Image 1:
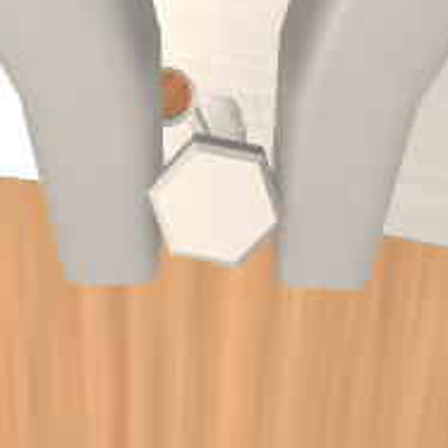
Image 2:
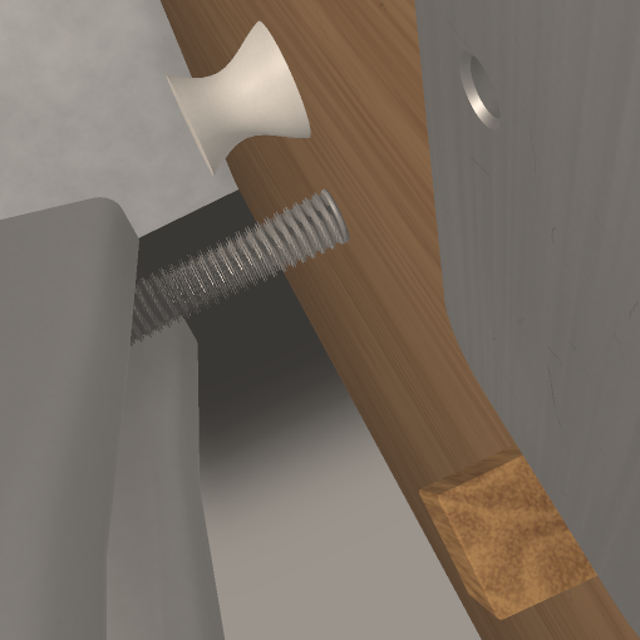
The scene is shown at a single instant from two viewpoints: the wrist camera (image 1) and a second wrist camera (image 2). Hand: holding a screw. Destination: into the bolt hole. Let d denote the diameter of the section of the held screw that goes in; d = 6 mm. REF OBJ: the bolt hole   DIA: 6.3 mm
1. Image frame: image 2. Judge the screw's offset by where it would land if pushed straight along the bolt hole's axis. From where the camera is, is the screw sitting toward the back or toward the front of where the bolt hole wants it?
back
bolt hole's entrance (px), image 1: (165, 97)
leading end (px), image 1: (218, 120)
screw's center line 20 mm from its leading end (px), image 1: (217, 161)
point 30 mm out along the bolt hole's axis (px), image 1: (149, 147)
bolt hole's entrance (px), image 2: (479, 90)
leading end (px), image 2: (337, 214)
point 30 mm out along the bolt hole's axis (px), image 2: (190, 231)
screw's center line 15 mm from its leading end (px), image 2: (201, 280)
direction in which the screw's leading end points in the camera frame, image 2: [0.90, -0.43, -0.04]
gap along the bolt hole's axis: 16.2 mm
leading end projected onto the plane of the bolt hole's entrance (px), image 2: (485, 143)
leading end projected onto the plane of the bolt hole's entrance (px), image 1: (218, 97)
